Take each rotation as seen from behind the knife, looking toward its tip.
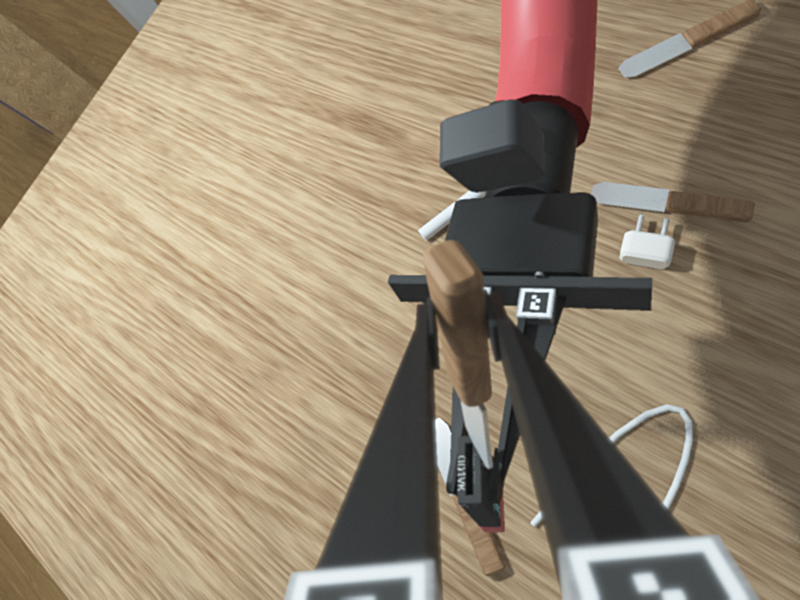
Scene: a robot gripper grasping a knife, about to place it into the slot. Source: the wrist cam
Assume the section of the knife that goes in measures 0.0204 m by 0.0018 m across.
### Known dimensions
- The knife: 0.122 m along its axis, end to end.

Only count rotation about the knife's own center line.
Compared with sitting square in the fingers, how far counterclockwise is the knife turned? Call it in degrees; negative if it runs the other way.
20
